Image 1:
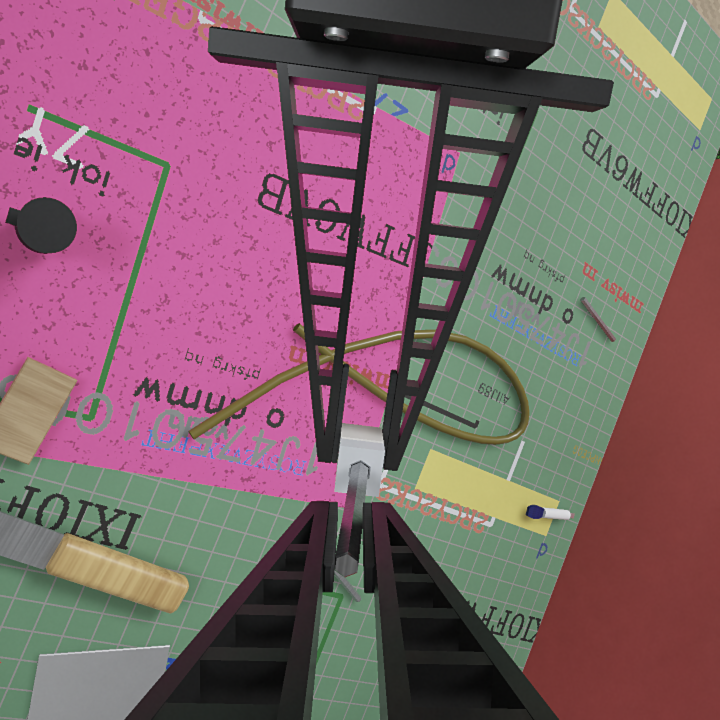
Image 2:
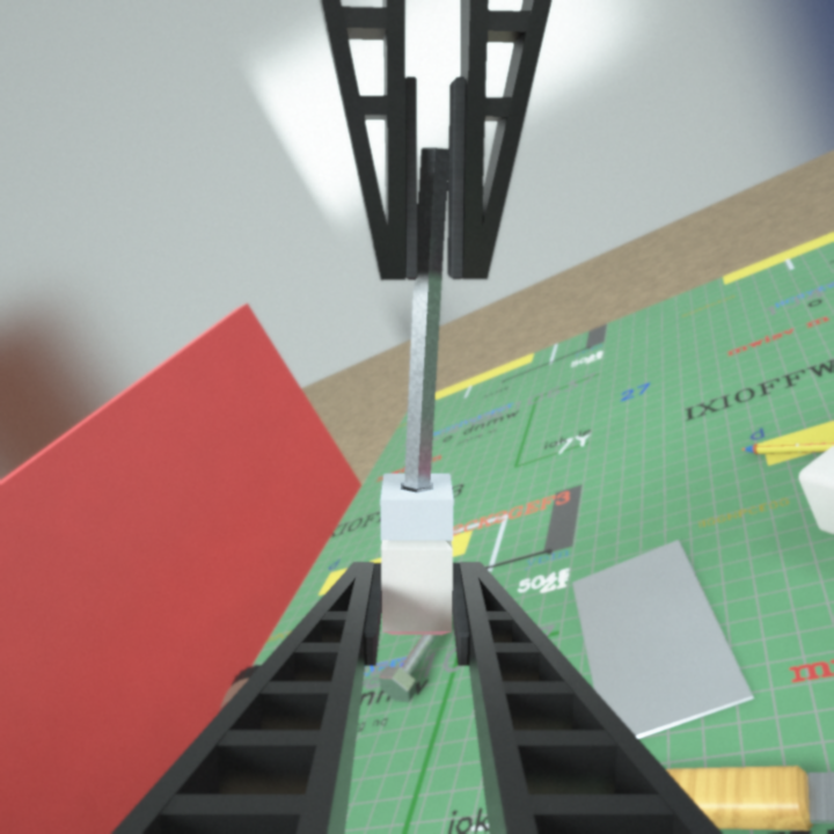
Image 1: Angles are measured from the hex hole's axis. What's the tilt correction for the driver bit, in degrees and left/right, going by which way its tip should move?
3° left

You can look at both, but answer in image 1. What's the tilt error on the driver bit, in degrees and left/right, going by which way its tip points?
3° right
